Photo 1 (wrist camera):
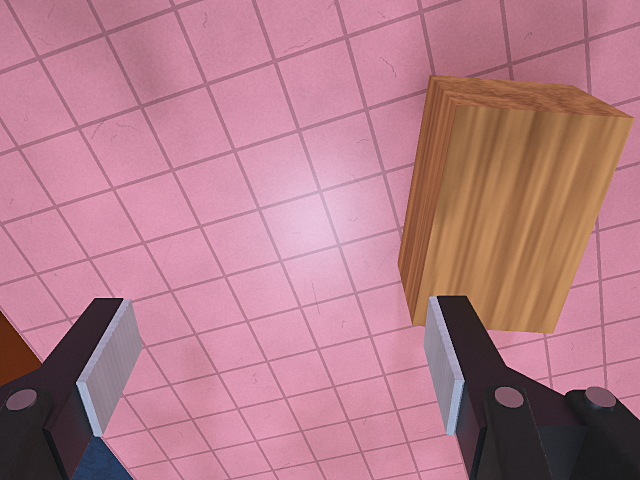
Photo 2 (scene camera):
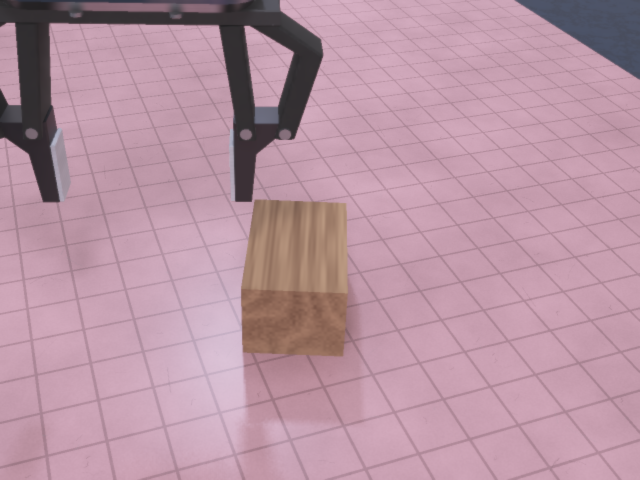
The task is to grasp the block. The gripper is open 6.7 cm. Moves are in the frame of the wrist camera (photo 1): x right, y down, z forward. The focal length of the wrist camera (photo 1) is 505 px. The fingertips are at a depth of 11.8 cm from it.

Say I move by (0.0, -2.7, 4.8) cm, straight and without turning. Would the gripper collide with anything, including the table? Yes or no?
Yes
